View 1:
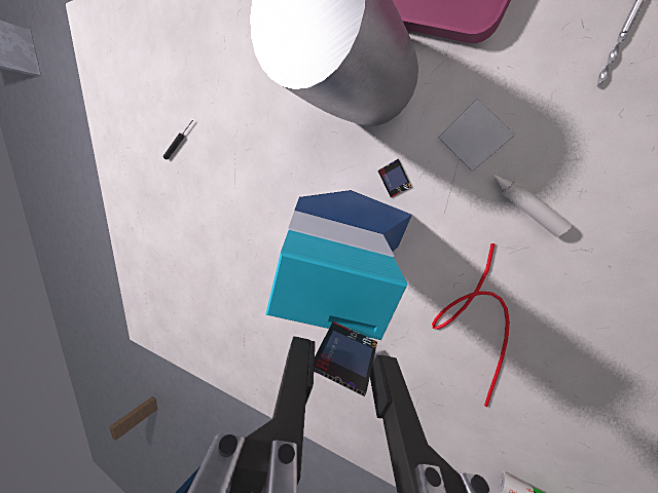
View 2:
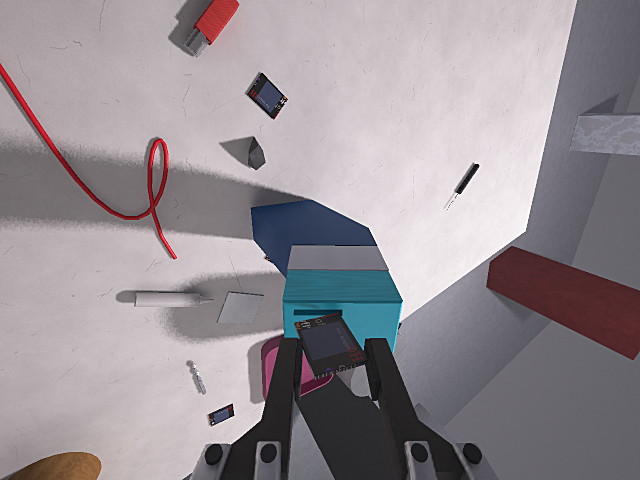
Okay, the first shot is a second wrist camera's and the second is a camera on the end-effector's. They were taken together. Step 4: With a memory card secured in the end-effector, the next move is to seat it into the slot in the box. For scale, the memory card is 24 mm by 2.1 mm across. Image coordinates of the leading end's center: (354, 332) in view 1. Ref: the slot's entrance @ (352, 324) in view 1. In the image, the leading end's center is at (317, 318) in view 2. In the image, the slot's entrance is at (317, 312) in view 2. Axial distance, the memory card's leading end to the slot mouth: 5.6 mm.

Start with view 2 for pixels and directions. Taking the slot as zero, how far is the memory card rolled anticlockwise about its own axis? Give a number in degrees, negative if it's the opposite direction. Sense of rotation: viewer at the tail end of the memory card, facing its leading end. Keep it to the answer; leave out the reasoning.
0

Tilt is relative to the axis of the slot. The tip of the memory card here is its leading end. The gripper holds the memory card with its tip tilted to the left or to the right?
The tip is tilted to the left.

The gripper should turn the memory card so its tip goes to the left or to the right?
So the tip goes to the right.

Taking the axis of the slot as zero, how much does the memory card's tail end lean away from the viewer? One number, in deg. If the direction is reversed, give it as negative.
0

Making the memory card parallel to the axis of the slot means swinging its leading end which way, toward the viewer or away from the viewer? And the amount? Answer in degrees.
0 deg

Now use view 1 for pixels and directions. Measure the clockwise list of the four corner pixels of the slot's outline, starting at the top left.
(329, 315), (377, 326), (374, 332), (327, 321)

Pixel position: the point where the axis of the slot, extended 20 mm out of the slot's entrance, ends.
(356, 353)

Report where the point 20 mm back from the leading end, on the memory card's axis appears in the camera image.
(344, 360)

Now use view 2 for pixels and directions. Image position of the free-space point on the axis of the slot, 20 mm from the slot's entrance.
(318, 341)

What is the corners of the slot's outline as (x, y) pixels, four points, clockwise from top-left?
(293, 309), (342, 309), (342, 315), (293, 315)

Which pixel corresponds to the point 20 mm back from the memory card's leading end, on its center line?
(331, 347)

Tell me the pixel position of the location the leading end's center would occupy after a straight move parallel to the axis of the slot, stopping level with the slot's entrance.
(317, 311)

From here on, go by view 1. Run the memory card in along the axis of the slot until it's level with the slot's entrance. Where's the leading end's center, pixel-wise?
(353, 325)
